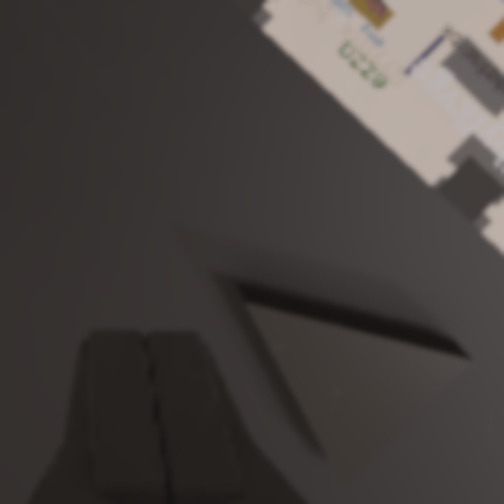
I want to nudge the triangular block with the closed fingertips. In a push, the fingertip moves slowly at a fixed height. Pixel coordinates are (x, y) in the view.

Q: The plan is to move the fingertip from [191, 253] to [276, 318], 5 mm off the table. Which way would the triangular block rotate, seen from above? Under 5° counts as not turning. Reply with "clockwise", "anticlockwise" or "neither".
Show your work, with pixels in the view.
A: In the view, it goes mostly right.
The center of mass is at [347, 374].
The push's line passes through the center of mass.
Pushing right, through the center of mass, slides it with almost no turn.
Answer: neither
